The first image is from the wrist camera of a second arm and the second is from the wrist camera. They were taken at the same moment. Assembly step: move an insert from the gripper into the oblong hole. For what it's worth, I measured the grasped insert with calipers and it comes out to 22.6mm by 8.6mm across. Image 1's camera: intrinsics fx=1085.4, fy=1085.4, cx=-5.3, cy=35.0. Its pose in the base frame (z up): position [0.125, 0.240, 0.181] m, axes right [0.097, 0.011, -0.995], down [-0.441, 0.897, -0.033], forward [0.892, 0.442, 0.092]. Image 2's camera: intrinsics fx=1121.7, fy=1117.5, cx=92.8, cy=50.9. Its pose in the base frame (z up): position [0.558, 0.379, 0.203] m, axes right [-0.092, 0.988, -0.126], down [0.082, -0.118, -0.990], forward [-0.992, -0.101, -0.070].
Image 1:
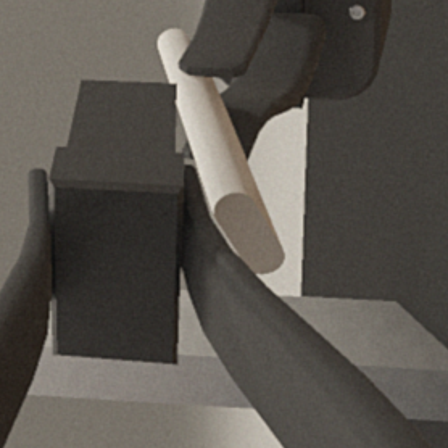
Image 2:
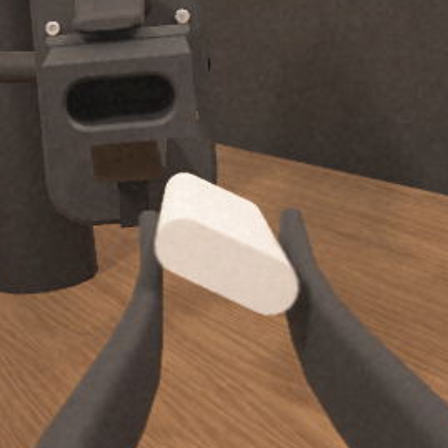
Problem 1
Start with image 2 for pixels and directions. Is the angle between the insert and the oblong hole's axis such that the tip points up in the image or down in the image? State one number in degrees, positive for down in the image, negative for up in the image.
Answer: 9.5
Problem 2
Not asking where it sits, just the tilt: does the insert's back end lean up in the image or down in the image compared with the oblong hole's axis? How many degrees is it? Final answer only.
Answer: 9.5° up
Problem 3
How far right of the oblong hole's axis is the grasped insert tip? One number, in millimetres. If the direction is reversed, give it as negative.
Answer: 20.7
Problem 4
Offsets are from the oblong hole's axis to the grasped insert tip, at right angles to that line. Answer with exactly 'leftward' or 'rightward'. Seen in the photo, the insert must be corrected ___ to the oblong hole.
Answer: leftward
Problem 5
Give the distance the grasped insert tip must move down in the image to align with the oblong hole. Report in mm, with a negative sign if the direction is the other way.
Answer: -23.2
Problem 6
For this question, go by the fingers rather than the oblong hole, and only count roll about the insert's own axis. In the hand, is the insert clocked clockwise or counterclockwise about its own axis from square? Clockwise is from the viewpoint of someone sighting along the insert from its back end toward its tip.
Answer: clockwise
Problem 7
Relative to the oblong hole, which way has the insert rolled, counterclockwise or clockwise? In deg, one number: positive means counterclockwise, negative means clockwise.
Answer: -29.7
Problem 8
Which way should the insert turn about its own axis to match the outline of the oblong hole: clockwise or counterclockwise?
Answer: counterclockwise
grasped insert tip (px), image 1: (249, 234)
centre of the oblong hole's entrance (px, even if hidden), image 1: (128, 154)
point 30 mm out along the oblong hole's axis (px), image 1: (135, 89)
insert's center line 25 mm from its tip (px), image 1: (225, 169)
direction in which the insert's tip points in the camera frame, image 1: [0.01, 0.42, -0.91]
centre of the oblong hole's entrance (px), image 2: (120, 101)
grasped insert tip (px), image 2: (213, 205)
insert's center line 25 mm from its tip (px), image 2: (216, 220)
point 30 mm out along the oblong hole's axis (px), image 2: (118, 130)
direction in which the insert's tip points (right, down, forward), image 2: [0.08, 0.02, 1.00]
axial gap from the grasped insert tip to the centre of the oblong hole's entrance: 1.7 mm
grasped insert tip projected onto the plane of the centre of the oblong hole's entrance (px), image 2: (212, 203)
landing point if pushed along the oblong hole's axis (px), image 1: (249, 238)
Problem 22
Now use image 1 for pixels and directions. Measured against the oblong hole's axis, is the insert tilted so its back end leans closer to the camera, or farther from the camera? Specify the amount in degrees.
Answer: 2.3° closer
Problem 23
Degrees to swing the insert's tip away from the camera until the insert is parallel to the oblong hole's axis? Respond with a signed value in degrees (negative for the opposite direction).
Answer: -2.3
